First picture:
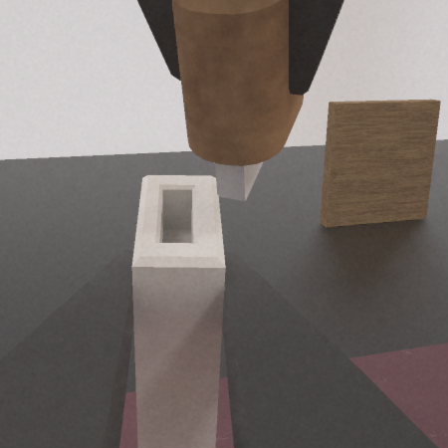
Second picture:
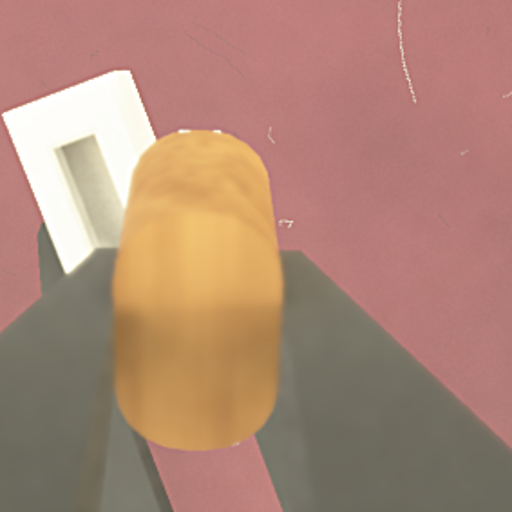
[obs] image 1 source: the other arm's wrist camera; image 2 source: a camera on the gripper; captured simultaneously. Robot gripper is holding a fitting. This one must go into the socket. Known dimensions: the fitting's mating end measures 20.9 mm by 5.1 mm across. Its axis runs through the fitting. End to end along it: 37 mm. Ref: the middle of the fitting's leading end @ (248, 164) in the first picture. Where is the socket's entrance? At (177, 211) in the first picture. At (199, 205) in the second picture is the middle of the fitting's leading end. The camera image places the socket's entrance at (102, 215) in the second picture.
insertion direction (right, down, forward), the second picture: [-0.03, -0.17, 0.99]
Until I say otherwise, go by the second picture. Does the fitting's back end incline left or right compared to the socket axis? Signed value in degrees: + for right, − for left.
-1
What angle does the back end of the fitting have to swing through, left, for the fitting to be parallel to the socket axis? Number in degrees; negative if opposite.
-1
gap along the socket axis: 11 mm
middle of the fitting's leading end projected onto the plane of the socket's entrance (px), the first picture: (244, 217)
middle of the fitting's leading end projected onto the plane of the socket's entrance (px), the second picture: (197, 196)
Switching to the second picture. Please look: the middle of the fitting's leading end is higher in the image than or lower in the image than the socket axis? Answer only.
higher
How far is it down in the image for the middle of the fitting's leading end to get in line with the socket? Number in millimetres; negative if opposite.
3
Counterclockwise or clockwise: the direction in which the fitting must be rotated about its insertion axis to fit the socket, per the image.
counterclockwise
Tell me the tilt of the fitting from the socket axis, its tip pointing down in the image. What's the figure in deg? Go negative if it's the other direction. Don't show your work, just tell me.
-15
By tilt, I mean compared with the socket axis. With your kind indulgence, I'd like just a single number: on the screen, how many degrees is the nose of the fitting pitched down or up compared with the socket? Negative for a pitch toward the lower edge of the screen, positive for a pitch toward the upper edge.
+15°
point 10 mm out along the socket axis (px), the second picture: (97, 225)
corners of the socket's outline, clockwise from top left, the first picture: (162, 186), (192, 186), (193, 241), (159, 240)
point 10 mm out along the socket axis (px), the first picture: (177, 165)
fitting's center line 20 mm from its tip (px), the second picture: (198, 269)
